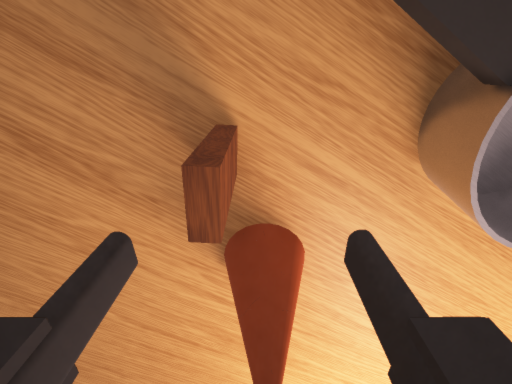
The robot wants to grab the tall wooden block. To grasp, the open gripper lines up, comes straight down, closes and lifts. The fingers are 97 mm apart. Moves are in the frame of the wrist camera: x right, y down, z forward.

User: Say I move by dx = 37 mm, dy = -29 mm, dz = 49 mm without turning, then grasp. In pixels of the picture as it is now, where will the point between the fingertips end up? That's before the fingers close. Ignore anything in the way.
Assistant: (300, 188)

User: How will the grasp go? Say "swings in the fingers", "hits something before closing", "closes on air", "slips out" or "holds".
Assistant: hits something before closing

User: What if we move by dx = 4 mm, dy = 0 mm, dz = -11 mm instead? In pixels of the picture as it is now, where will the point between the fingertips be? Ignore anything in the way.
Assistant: (247, 254)

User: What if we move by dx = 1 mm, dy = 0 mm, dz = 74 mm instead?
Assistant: (248, 225)

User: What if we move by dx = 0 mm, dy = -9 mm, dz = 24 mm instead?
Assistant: (242, 223)

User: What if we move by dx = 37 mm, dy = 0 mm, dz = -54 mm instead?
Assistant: (379, 300)

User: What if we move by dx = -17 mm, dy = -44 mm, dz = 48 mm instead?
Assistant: (218, 164)

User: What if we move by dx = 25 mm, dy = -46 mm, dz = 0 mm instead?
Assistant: (292, 149)

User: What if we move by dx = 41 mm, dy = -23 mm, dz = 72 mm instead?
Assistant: (300, 196)

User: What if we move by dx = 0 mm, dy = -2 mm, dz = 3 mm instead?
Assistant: (239, 242)
